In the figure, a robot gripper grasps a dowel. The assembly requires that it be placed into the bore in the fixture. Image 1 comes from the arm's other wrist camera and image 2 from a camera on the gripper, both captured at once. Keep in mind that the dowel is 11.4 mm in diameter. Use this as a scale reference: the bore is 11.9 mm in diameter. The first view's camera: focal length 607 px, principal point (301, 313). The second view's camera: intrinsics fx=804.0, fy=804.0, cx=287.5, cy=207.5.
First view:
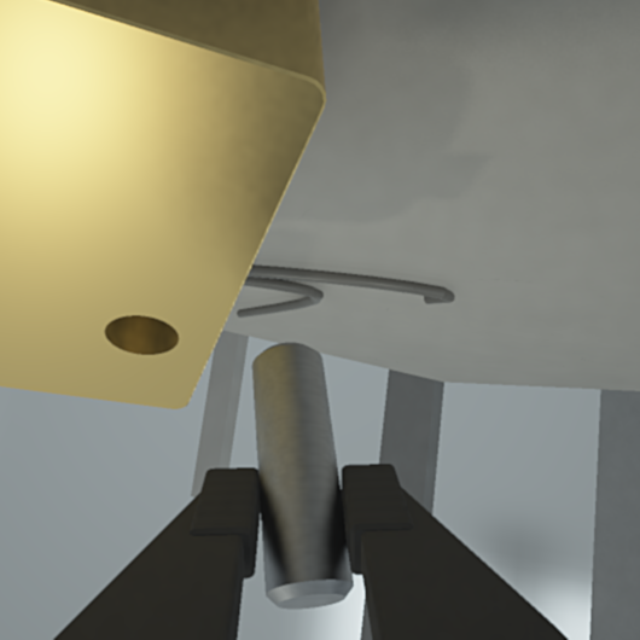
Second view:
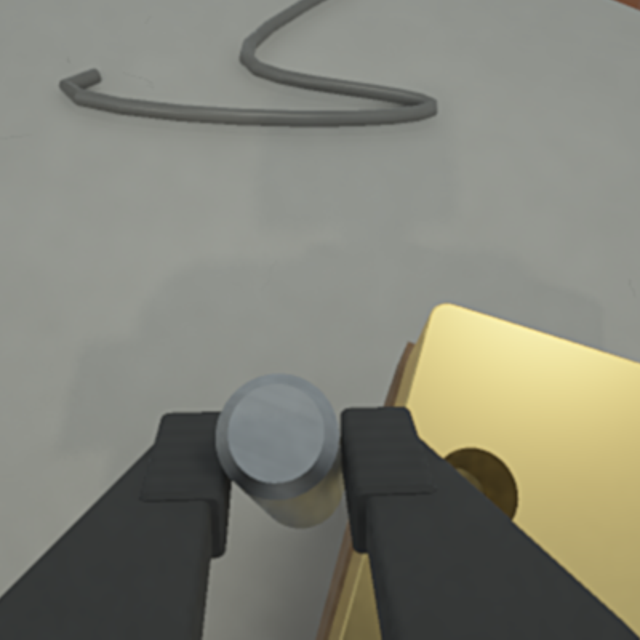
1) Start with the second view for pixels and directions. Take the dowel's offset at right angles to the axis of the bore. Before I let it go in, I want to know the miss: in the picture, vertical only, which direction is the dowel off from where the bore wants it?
Up
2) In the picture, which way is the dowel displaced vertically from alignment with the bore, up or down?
Up
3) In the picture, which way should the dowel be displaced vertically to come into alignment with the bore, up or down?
Down
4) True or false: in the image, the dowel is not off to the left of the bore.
False
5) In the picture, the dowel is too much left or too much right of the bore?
Too much left
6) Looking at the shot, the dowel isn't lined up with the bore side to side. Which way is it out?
Left
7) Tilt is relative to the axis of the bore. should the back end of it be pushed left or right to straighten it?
right
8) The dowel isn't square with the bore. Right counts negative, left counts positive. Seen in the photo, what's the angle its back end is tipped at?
4°
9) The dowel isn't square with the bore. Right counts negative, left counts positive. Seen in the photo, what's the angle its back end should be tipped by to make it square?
-4°
